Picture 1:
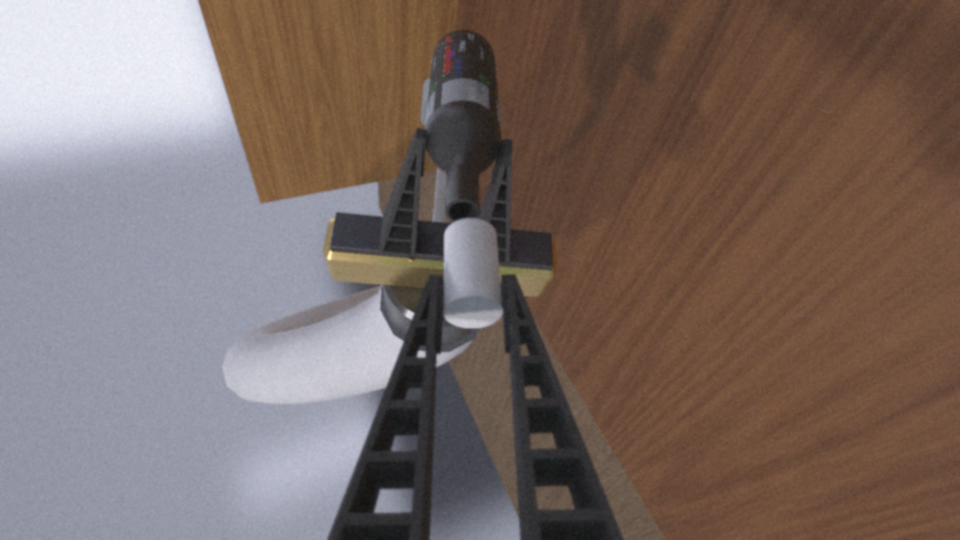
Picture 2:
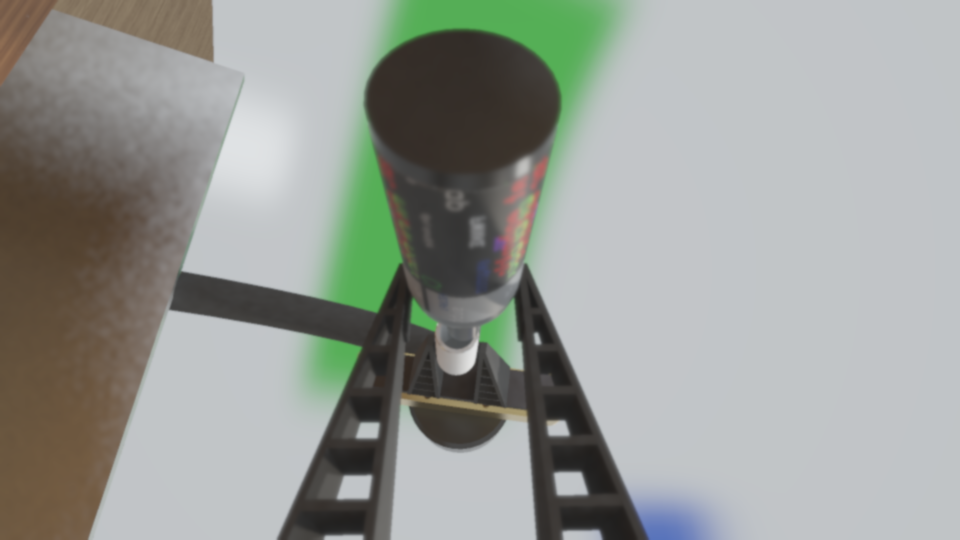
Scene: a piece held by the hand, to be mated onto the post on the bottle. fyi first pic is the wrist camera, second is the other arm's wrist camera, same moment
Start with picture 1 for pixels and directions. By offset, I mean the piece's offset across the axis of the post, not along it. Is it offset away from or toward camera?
Toward

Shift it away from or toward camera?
Away

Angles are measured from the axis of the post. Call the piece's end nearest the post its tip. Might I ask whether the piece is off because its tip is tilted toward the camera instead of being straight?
Yes

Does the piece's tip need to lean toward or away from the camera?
It needs to lean away from the camera.

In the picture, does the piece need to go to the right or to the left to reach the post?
It needs to go to the left.

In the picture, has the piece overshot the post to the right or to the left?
It has overshot to the right.
